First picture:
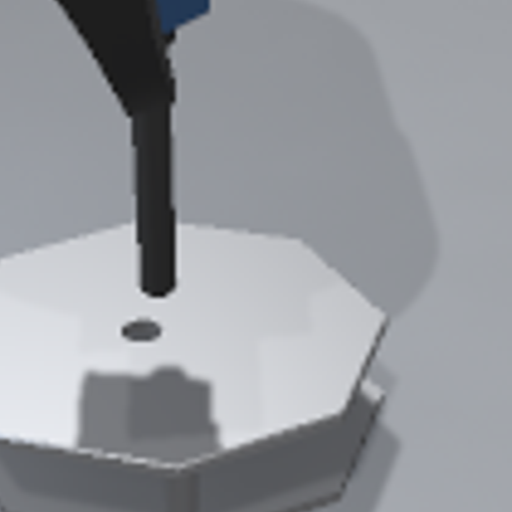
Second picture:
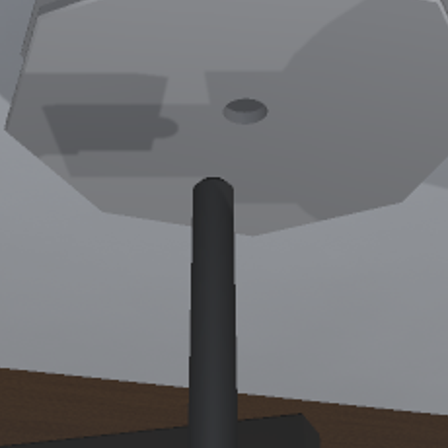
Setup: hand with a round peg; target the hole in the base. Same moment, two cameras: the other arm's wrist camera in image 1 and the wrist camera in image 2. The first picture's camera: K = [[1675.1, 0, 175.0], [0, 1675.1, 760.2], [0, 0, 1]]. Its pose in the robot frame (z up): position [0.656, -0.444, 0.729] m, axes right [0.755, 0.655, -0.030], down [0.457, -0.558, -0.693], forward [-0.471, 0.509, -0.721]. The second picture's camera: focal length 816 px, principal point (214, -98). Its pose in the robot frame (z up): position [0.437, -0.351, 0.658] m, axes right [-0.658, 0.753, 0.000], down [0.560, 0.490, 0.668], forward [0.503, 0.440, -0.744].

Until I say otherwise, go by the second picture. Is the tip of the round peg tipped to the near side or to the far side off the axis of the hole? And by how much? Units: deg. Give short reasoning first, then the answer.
If it were straight, the round peg would be seen about 61° from end-on
It's seen about 61° from end-on
Its rear end leans 61 - 61 = 0°
Answer: 0 degrees
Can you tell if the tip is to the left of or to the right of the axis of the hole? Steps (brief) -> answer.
Tip at (213, 183), hole at (245, 111)
Gap along the axis ≈ 9.0 mm
Pushed straight in, it lands at (213, 123)
Its miss has a component of 32.2 px left
Scale that way ≈ 7.28 px/mm
Offset = 32.2 / 7.28 = 4.4 mm
Answer: left
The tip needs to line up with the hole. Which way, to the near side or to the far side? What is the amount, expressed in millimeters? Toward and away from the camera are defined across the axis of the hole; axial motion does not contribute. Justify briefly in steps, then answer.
The second picture: tip at (213, 183), hole at (245, 111)
The first picture: tip at (158, 291), hole at (141, 330)
Let g be the gap along the axis, d the offset away from the second picture's camera, and s the offset to the right in the second picture
s ≈ -4.4 mm
In the second picture it looks 9.0 mm out along the axis: 0.83 g + 0.55 d + 0.01 s = 9.0
In the first picture it looks 2.7 mm across the axis (right is positive): 1.0 d + 0.02 s = 2.7
Solving: g = 9.0 mm, d = 2.8 mm
Answer: 2.8 mm to the near side
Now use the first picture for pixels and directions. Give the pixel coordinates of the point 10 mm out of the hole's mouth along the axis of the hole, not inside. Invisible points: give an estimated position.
(138, 269)
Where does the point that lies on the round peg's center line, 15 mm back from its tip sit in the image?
(154, 192)
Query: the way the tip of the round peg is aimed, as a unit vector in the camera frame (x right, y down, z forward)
[0.03, 0.69, 0.72]
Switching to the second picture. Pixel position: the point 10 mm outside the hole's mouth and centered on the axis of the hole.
(247, 179)
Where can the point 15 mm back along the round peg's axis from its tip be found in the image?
(213, 302)
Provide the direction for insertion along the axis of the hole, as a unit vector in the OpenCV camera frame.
[0.00, -0.67, 0.74]
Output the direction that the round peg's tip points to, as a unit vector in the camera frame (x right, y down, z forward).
[0.00, -0.67, 0.74]
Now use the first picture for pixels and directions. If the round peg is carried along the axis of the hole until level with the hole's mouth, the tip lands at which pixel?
(160, 346)
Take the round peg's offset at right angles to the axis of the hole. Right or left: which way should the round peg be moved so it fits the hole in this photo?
left
